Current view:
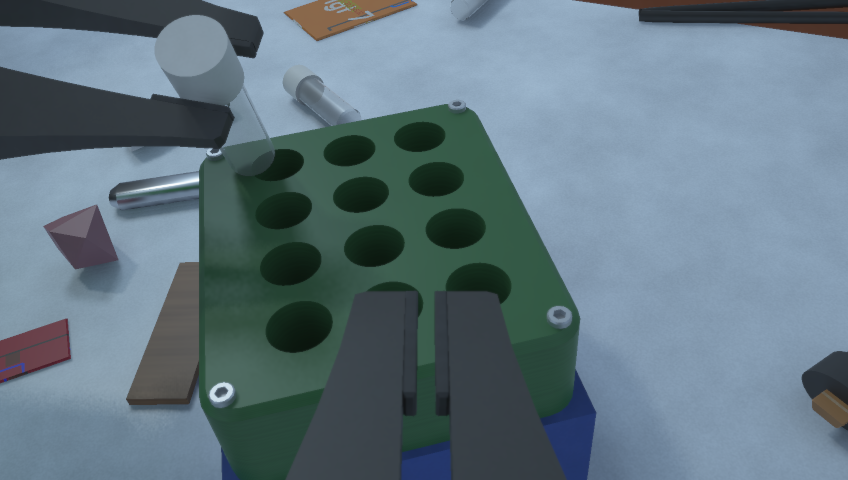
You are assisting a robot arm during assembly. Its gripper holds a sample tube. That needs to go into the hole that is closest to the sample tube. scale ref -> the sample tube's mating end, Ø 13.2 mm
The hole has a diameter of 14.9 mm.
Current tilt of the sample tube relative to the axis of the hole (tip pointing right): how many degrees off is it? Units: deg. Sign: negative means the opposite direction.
6
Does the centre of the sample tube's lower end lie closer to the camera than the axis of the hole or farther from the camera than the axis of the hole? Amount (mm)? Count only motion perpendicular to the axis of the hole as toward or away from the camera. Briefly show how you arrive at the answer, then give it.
Tip at (252, 156), hole at (277, 164)
Gap along the axis ≈ 2.7 mm
Pushed straight in, it lands at (254, 163)
Its miss has a component of 6.3 px farther from the camera
Scale that way ≈ 2.06 px/mm
Offset = 6.3 / 2.06 = 3.1 mm
Final answer: farther, 3.1 mm
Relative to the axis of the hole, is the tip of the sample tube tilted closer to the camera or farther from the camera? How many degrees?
farther, 25 degrees
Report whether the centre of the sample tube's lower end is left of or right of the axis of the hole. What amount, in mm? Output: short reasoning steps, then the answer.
Tip at (252, 156), hole at (277, 164)
Gap along the axis ≈ 2.7 mm
Pushed straight in, it lands at (254, 163)
Its miss has a component of 22.2 px left
Scale that way ≈ 3.61 px/mm
Offset = 22.2 / 3.61 = 6.1 mm
Final answer: left, 6.1 mm
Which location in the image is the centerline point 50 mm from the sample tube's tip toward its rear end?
(192, 48)
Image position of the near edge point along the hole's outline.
(282, 179)
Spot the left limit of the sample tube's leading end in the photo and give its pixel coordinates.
(231, 162)
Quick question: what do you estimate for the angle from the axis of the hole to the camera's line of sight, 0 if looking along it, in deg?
55 degrees
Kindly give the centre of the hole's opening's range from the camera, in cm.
21.2 cm
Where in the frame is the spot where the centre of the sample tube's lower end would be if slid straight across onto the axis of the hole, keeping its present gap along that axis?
(275, 156)
